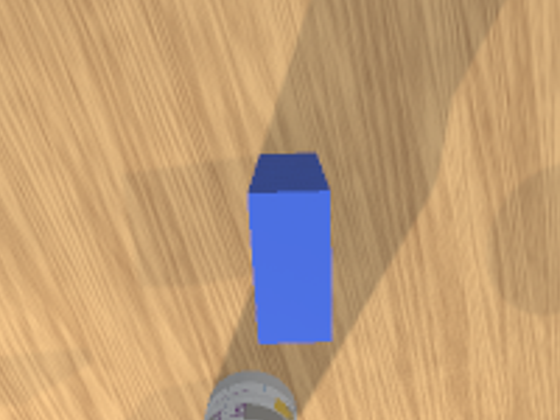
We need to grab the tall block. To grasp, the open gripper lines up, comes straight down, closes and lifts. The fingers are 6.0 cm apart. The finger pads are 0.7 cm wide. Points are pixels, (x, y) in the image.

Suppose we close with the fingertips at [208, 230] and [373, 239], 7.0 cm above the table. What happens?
It's held firmly, and lifts cleanly.
